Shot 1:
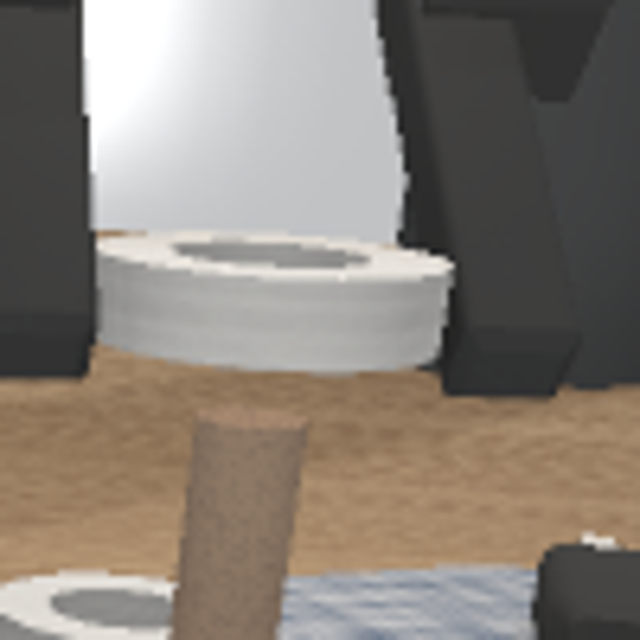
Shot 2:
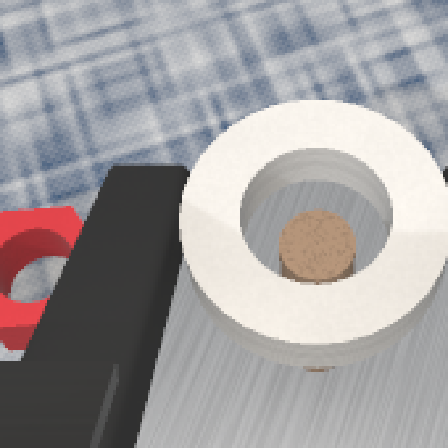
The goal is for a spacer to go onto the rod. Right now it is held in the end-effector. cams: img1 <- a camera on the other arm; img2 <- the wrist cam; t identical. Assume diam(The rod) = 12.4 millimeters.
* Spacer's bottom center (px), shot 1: [257, 341]
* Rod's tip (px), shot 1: [252, 418]
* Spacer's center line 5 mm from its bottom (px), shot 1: [263, 298]
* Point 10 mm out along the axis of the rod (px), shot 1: [264, 331]
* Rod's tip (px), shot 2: [317, 244]
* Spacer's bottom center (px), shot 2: [316, 243]
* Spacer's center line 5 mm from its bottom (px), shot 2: [316, 228]
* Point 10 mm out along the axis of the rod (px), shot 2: [317, 215]
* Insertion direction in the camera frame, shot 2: [0.00, 0.53, 0.85]
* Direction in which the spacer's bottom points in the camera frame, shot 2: [0.00, 0.53, 0.85]
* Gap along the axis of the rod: 8.2 mm
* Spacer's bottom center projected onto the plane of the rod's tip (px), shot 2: [316, 265]
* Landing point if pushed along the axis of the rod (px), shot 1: [247, 411]

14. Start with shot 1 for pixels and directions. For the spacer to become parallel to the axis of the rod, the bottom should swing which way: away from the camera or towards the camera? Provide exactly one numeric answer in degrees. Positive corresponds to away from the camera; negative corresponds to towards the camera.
-0.2

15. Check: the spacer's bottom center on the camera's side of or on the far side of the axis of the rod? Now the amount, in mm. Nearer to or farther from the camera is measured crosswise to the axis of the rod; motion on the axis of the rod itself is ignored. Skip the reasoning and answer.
3.7 mm to the far side

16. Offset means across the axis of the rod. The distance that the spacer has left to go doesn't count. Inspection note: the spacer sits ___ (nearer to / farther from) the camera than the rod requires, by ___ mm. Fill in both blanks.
Farther from, 3.7 mm
